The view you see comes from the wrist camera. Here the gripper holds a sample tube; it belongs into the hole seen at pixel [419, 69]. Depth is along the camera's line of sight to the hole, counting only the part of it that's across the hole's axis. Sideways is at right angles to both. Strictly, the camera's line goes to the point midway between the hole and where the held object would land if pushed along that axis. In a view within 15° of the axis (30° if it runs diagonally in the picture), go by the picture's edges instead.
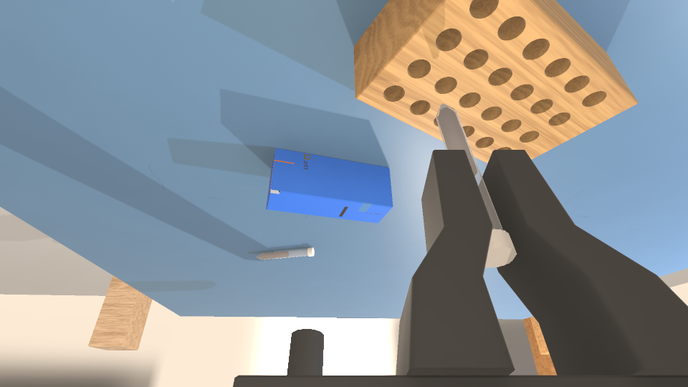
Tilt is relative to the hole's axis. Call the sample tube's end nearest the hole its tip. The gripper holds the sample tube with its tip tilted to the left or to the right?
The tip is tilted to the left.
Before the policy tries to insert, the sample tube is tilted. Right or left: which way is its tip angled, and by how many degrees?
Left, 4 degrees
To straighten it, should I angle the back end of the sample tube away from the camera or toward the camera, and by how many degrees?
Away from the camera, 12 degrees
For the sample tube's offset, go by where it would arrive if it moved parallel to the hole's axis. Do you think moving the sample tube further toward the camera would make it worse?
No
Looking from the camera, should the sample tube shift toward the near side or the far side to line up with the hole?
Near side
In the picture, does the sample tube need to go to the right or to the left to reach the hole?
It needs to go to the left.
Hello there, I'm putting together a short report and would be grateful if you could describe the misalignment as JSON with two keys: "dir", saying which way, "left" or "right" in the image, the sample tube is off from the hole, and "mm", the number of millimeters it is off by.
{"dir": "right", "mm": 6.2}
